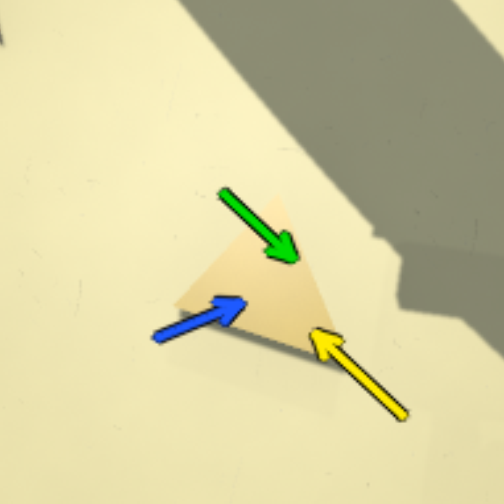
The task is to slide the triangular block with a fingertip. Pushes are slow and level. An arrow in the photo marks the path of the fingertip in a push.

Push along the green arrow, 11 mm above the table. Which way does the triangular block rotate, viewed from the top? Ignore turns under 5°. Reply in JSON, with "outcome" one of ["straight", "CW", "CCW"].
{"outcome": "CW"}
